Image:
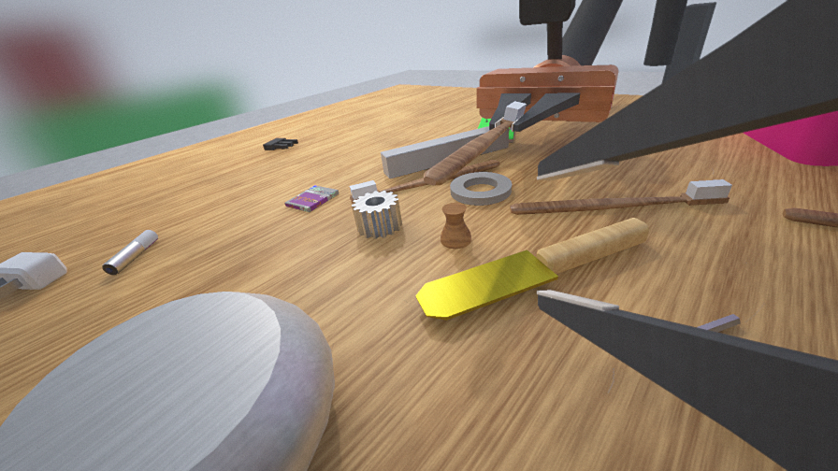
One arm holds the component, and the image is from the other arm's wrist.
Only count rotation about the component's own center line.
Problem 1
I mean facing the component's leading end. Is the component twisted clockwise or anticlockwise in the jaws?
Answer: Clockwise

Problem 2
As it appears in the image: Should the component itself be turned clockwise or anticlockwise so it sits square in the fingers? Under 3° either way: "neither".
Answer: Anticlockwise
